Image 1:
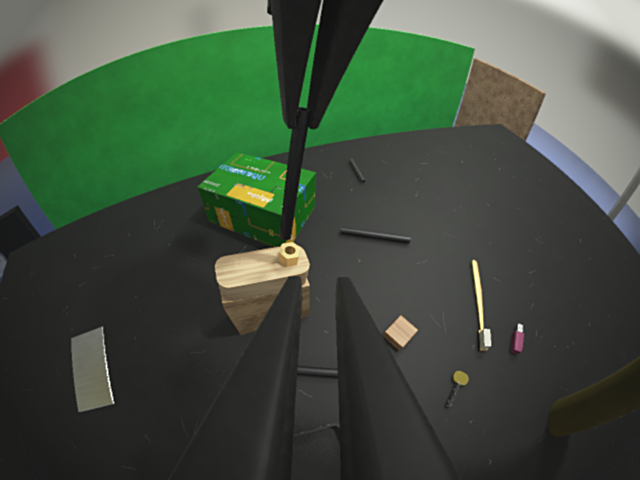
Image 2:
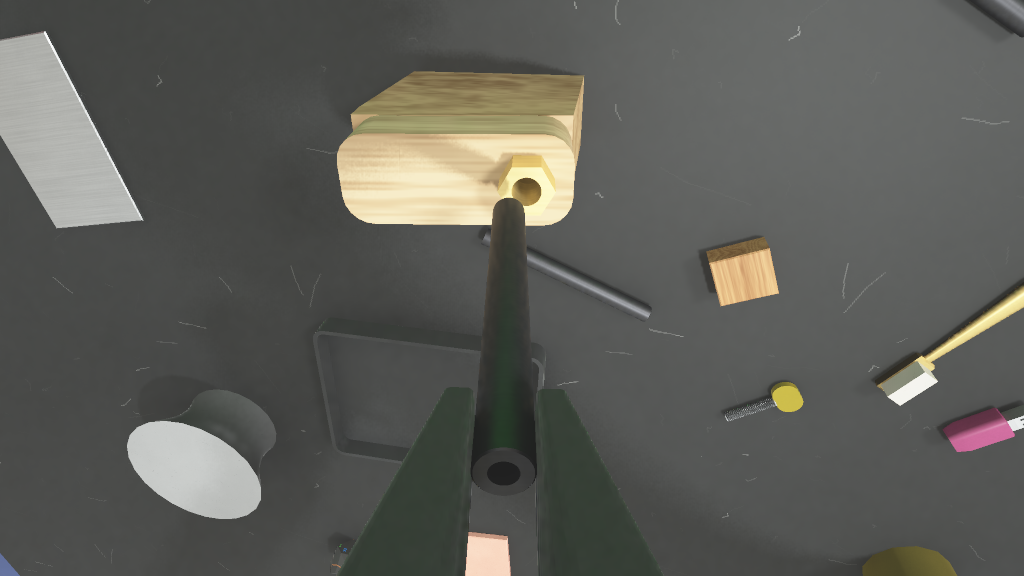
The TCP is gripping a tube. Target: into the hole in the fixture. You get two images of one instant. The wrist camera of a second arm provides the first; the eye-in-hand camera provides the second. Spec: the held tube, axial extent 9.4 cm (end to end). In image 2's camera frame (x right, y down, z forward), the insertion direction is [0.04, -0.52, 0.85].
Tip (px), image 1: (285, 236)
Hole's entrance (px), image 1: (290, 250)
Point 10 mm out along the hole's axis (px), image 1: (290, 241)
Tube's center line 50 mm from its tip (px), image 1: (292, 178)
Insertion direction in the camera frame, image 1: [-0.16, 0.69, 0.71]
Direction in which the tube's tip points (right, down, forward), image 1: [-0.18, 0.73, 0.66]
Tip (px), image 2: (508, 212)
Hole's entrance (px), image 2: (526, 192)
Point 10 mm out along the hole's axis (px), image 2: (525, 205)
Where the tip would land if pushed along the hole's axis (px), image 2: (511, 189)
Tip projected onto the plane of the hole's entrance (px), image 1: (284, 250)

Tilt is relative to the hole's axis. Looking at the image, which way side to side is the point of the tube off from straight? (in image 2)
Left

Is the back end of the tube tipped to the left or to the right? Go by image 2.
right

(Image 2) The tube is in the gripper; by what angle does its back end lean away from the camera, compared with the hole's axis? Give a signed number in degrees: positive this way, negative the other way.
-3

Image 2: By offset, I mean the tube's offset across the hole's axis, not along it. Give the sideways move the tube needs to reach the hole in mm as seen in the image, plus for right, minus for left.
+4.7 mm

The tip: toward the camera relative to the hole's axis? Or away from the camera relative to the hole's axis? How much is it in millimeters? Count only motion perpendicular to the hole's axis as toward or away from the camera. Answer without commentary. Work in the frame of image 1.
Toward, 1.0 mm
